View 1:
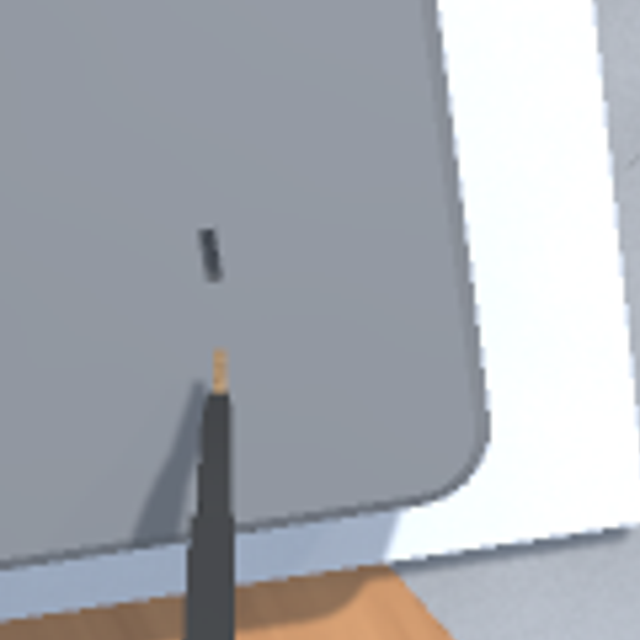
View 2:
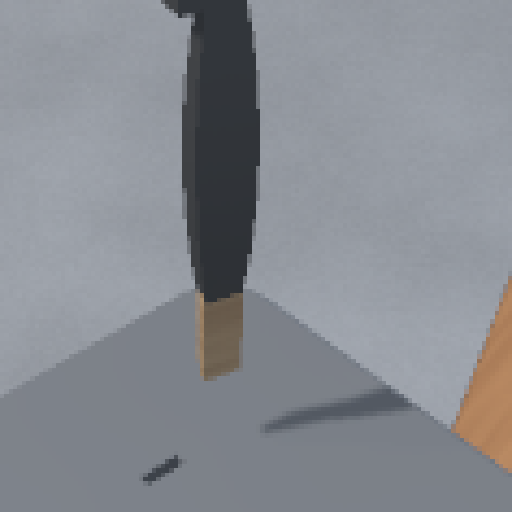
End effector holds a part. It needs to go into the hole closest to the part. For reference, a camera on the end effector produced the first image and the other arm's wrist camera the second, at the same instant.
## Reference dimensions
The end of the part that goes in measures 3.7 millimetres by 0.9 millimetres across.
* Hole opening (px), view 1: (210, 256)
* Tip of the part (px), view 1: (220, 371)
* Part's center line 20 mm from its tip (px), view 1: (216, 477)
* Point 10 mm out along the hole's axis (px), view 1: (211, 287)
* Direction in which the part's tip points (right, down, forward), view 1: [0.02, -0.46, 0.89]
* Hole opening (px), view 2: (162, 469)
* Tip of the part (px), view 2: (220, 372)
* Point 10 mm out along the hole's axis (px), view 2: (148, 383)
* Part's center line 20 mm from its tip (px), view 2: (220, 177)
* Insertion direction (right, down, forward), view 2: [0.04, 0.72, 0.70]
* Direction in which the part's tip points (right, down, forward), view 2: [-0.06, 0.74, 0.67]
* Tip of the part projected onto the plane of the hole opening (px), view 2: (227, 433)
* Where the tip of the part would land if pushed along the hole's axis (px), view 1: (219, 347)

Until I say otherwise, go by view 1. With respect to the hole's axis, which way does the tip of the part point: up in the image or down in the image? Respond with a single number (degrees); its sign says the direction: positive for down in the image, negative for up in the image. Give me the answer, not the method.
-6

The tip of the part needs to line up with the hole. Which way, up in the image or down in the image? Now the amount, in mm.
7 mm up

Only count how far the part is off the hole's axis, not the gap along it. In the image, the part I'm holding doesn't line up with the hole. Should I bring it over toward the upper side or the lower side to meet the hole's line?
upper
